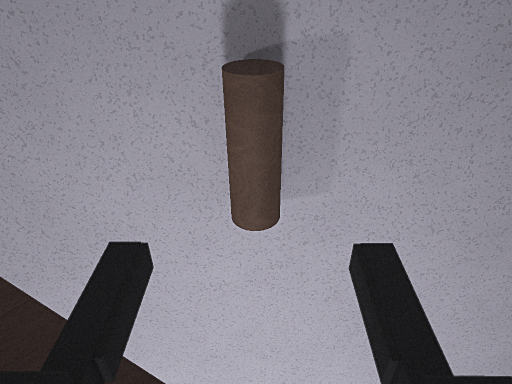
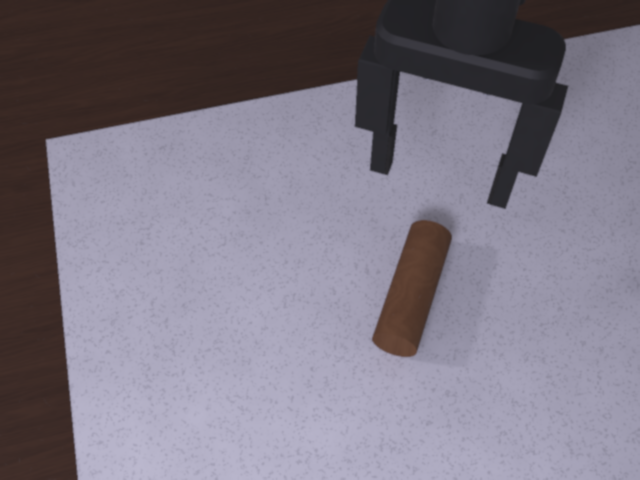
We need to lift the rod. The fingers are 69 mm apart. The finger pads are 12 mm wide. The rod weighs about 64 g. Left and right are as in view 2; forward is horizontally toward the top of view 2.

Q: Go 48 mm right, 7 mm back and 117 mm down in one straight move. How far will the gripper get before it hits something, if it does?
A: About 107 mm
